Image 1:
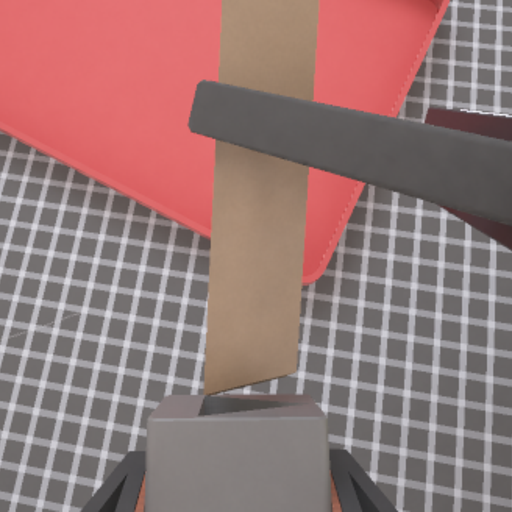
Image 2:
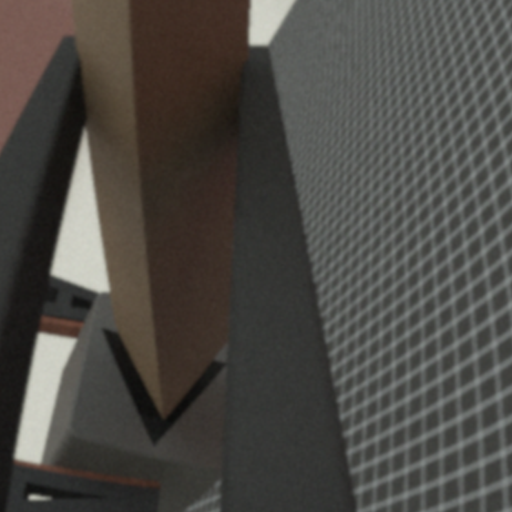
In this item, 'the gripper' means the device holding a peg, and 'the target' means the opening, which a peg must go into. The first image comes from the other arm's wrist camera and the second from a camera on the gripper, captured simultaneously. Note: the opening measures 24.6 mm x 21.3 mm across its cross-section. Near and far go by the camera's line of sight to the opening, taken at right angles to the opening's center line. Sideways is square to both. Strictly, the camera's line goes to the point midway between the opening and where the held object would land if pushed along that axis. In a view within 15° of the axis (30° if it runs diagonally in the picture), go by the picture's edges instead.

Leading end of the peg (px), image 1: [236, 374]
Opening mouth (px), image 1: [237, 404]
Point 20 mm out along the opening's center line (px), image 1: [236, 299]
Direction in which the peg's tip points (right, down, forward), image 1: [-0.05, 0.99, 0.09]
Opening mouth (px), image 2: [161, 377]
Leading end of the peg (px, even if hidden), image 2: [171, 361]
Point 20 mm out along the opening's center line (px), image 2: [203, 316]
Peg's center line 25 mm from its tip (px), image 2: [164, 271]
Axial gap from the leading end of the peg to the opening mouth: 6 mm
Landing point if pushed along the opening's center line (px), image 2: [160, 377]
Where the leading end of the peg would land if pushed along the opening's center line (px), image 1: [236, 404]

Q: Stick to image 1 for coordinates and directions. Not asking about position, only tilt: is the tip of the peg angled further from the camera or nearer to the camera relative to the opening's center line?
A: Further

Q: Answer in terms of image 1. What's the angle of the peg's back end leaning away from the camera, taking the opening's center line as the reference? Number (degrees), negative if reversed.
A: -21

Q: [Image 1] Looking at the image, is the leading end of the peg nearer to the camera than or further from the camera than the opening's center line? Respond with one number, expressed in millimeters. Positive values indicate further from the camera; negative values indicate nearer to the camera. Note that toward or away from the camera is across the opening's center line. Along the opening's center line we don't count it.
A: 0

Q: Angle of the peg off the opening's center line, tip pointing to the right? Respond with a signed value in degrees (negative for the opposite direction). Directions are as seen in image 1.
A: -3

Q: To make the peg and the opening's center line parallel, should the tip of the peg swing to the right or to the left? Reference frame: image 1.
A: Right

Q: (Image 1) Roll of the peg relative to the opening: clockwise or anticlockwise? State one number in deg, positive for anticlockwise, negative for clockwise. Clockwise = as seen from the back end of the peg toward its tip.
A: 0

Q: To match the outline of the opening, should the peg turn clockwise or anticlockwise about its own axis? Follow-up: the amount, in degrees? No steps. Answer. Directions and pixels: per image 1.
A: 0°
